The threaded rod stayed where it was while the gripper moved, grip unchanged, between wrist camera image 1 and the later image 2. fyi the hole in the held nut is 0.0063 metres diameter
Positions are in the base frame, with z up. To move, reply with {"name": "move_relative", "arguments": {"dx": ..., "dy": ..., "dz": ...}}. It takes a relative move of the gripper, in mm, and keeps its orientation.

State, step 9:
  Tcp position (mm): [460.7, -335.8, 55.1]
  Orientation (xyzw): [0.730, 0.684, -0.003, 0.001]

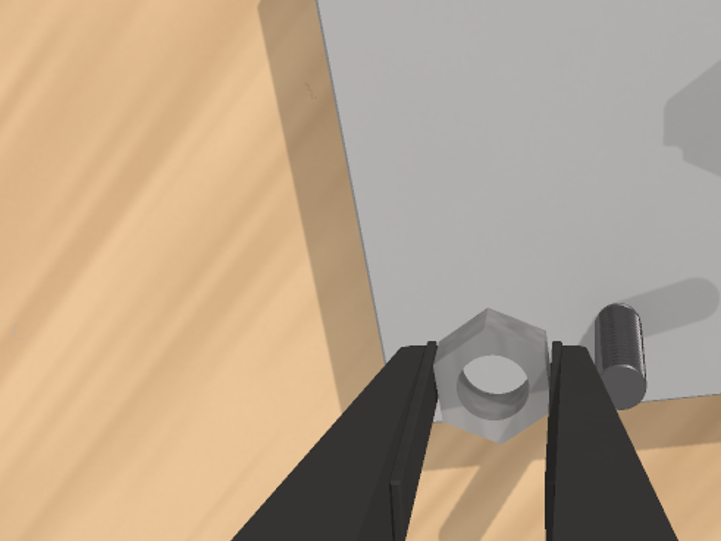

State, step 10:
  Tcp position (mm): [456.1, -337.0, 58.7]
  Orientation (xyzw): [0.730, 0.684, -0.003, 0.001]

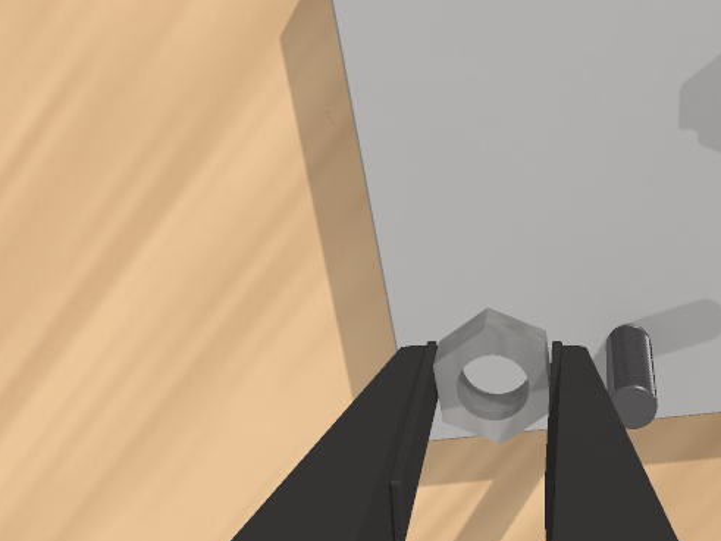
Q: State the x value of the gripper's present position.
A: 456.1
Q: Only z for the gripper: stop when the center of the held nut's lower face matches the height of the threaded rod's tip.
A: {"name": "move_relative", "arguments": {"dx": 0.0, "dy": 0.0, "dz": -29.4}}
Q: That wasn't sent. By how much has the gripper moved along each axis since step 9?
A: [-4.6, -1.2, 3.6]
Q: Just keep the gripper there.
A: {"name": "move_relative", "arguments": {"dx": 0.0, "dy": 0.0, "dz": 0.0}}
